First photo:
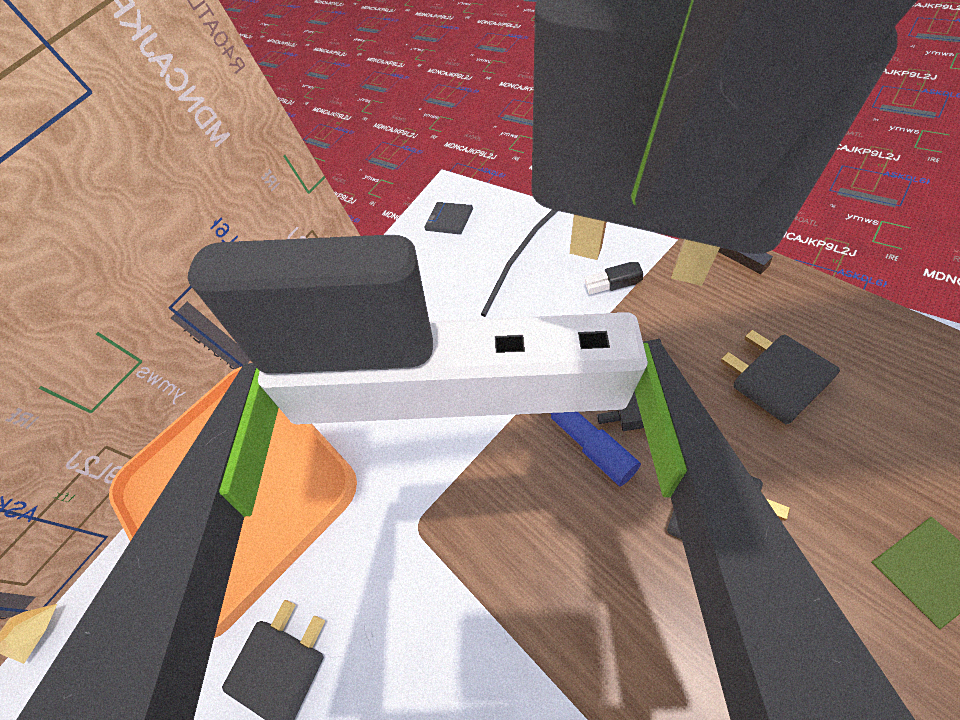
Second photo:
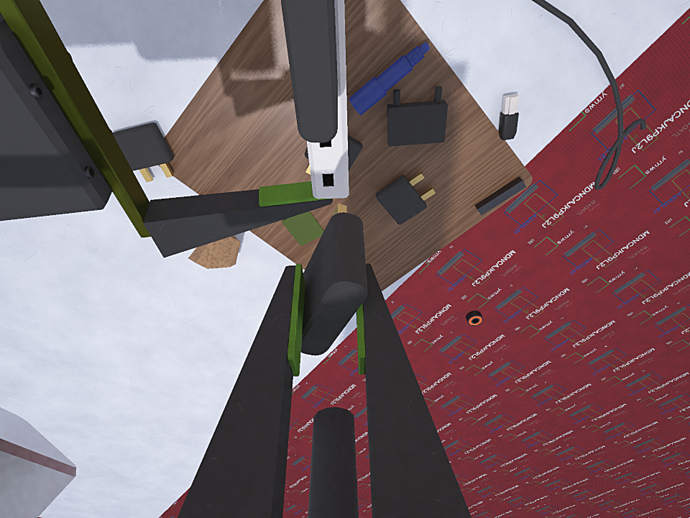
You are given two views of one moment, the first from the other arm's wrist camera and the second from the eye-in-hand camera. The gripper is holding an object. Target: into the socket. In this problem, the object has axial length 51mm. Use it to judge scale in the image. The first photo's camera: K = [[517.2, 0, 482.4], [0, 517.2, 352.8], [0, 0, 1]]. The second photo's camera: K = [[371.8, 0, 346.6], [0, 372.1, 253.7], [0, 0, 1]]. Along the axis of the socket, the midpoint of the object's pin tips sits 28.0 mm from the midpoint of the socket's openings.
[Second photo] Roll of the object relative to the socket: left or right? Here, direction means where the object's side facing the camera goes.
right
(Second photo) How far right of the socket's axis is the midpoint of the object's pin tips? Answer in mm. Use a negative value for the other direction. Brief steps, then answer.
Tip at (330, 227), socket at (326, 160)
Gap along the axis ≈ 28.0 mm
Pushed straight in, it lands at (331, 187)
Its miss has a component of 5.0 px right
Scale that way ≈ 2.09 px/mm
Offset = 5.0 / 2.09 = 2.4 mm
Final answer: 2.4
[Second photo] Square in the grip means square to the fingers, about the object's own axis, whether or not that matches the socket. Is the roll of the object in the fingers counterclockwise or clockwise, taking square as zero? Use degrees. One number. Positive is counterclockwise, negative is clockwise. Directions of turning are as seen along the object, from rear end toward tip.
-24
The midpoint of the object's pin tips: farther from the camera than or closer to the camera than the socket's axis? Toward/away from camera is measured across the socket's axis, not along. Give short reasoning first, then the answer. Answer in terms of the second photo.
The second photo: tip at (330, 227), socket at (326, 160)
The first photo: tip at (635, 263), socket at (551, 341)
Let g be the gap along the axis, d the offset away from the second photo's camera, and s the offset to the right in the second photo
s ≈ 2.4 mm
In the second photo it looks 28.6 mm out along the axis: 0.56 g + 0.83 d - 0.01 s = 28.6
In the first photo it looks 14.8 mm across the axis (right is positive): 0.99 d - 0.17 s = 14.8
Solving: g = 28.3 mm, d = 15.4 mm
Final answer: farther
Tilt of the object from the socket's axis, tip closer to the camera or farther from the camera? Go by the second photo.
farther
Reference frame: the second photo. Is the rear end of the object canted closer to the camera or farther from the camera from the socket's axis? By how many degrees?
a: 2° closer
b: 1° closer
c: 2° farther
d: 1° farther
a
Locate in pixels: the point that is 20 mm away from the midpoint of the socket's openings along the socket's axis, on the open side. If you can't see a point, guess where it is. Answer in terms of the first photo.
(559, 294)
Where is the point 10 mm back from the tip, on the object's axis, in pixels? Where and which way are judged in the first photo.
(644, 230)
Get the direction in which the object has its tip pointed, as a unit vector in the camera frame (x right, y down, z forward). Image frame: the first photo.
[0.07, 0.52, 0.85]
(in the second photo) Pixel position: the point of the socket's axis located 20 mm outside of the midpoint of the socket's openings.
(325, 188)
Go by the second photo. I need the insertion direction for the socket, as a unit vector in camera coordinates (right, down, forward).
[-0.02, -0.75, 0.66]
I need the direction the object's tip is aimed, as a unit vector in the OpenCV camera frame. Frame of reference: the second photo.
[-0.02, -0.72, 0.70]
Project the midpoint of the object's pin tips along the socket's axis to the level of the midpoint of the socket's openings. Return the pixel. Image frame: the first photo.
(610, 335)
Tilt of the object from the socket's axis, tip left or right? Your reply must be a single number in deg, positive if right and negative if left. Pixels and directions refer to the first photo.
2
